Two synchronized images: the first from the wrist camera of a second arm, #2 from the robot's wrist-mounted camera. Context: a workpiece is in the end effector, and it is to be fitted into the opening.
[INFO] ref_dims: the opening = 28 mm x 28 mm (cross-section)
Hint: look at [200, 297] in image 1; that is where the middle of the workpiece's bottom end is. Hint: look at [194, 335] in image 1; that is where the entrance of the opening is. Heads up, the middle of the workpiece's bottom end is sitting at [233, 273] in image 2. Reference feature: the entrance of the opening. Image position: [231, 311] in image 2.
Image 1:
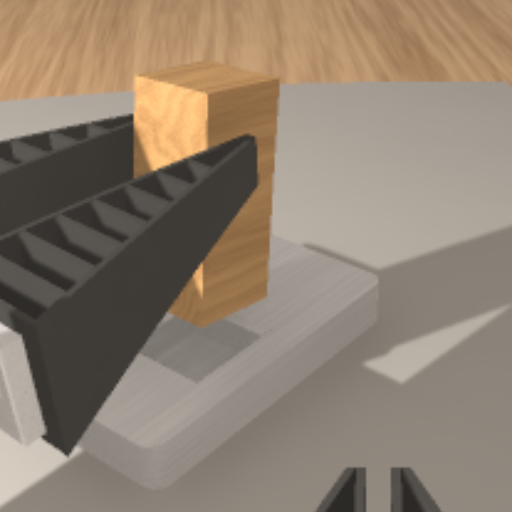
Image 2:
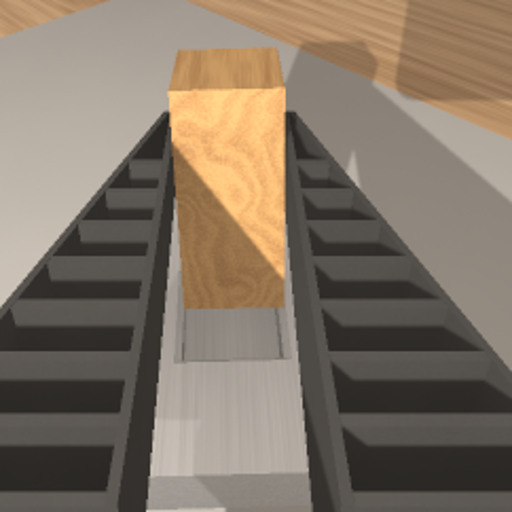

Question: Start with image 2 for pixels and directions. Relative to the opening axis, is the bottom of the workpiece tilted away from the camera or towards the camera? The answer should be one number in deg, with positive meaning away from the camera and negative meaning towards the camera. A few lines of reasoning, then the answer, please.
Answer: If it were straight, the workpiece would be seen about 42° from end-on
It's seen about 49° from end-on
Its tail end leans 49 - 42 = 7° away from the camera, so its bottom points towards the camera
=> -7

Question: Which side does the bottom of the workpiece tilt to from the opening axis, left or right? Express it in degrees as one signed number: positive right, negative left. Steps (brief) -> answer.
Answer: Bottom at [233, 273]
50 mm back along its center line: [228, 118]
If it were straight, that would be at [233, 131]
The difference has a component of 4.3 px left
At about 3.96 px/mm, that's 4.3 / 3.96 = 1.1 mm
Its tail end leans asin(1.1 / 50) = 1° that way, so its bottom points right
=> 1

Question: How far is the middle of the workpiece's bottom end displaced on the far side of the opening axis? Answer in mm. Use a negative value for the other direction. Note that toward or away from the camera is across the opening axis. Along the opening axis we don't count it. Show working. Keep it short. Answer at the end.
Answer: Image 2: bottom at [233, 273], opening at [231, 311]
Image 1: bottom at [200, 297], opening at [194, 335]
Let g be the gap along the axis, d the offset away from image 2's camera, and s the offset to the right in image 2
s ≈ 0.8 mm
In image 2 it looks 9.9 mm out along the axis: 0.63 g + 0.78 d = 9.9
In image 1 it looks 2.7 mm across the axis (right is positive): 0.73 d + 0.68 s = 2.7
Solving: g = 12.1 mm, d = 3.0 mm
=> 3.0
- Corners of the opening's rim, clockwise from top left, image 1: [126, 341], [192, 299], [262, 330], [196, 376]
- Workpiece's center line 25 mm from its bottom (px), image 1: [202, 215]
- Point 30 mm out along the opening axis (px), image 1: [187, 245]
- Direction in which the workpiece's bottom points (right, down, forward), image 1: [-0.10, 0.85, 0.51]
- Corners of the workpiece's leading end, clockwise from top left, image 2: [190, 244], [277, 242], [284, 307], [184, 309]
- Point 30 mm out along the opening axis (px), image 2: [230, 235]
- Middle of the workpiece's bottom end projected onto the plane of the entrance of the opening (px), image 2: [234, 302]
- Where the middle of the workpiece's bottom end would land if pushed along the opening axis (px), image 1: [203, 332]

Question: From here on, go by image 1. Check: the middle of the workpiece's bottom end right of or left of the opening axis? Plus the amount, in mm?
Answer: Right, 2.7 mm

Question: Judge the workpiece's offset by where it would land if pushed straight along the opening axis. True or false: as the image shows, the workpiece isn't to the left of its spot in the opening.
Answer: True

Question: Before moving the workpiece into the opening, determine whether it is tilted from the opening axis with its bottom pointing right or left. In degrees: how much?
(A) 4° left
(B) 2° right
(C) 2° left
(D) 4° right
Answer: A

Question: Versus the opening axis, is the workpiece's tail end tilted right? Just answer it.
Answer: Yes
